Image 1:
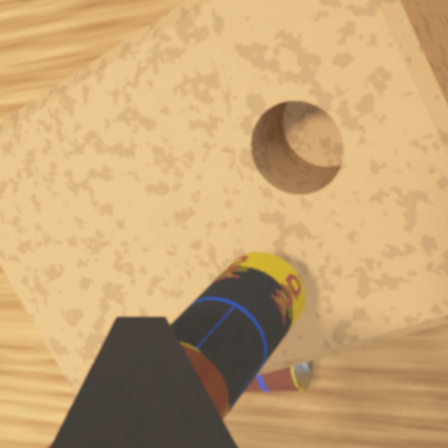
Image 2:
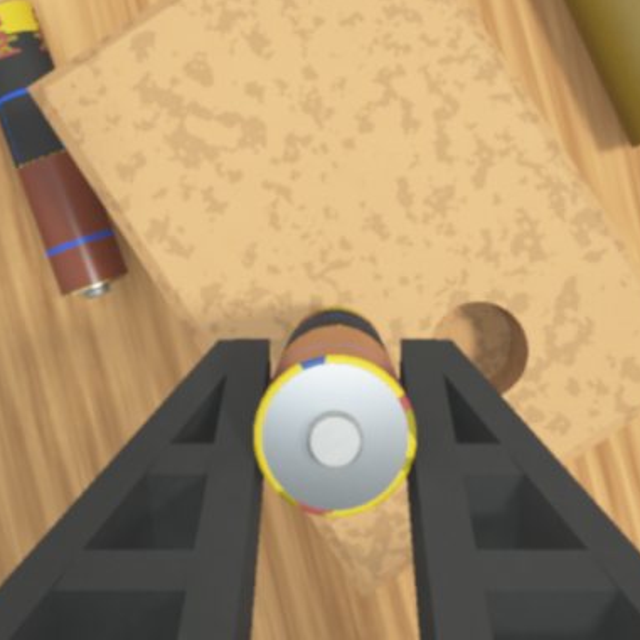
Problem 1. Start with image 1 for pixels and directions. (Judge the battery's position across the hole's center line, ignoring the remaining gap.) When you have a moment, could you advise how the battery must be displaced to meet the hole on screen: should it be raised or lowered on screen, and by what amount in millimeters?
Raised, 16 mm
